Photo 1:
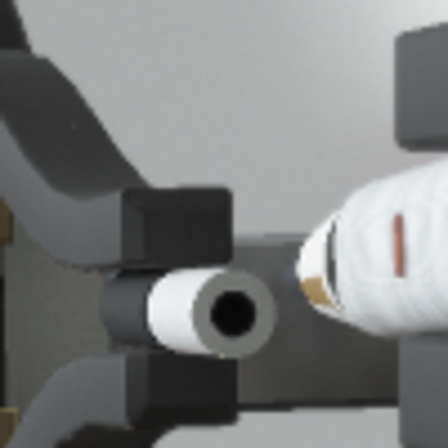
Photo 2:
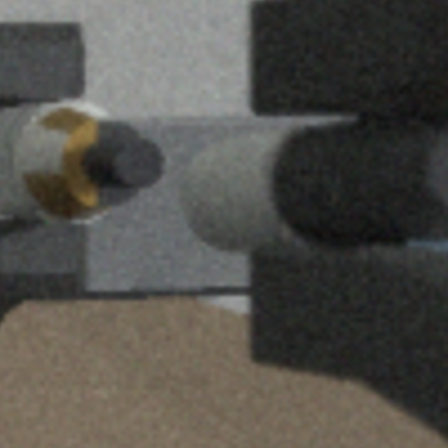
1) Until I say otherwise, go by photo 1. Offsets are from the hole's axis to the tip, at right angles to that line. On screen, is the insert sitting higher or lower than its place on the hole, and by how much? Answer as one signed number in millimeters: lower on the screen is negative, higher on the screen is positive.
+3.2 mm
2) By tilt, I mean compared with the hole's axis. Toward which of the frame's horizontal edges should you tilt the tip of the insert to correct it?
Toward the top edge
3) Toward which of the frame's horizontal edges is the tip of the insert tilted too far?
Toward the bottom edge
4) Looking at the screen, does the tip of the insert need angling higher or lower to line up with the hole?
Higher
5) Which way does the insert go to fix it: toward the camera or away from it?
Away from the camera, 1.3 mm.
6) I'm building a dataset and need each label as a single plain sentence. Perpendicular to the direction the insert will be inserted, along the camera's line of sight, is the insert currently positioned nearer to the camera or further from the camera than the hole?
It is positioned nearer to the camera.
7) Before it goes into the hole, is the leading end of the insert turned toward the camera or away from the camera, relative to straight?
away
